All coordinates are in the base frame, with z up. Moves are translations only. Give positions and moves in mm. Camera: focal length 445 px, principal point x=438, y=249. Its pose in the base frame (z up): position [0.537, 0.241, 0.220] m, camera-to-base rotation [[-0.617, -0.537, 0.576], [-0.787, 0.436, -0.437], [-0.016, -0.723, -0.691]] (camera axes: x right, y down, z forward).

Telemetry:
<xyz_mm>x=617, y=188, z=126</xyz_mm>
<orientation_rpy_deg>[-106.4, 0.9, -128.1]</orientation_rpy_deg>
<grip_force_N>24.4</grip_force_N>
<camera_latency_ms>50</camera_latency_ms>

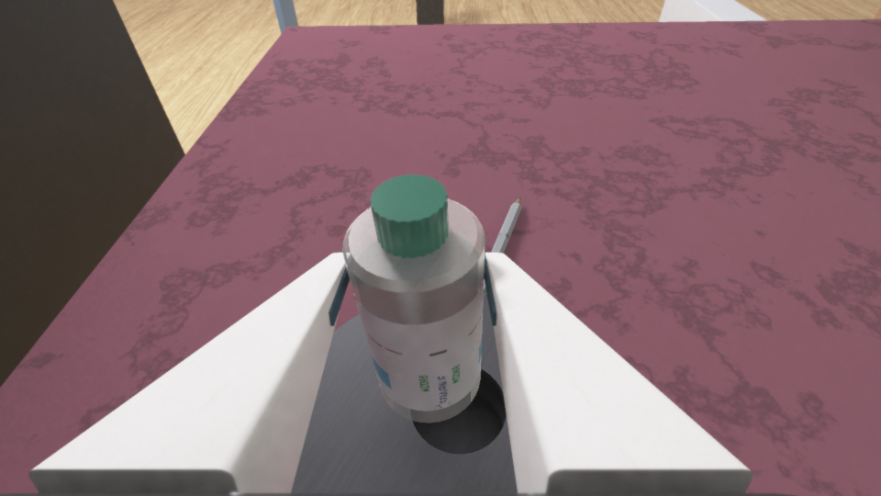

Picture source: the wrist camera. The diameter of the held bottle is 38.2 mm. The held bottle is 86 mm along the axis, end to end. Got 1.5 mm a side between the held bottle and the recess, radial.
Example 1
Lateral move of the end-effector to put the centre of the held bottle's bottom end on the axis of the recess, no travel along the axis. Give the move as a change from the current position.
x=-5, y=-10, z=0
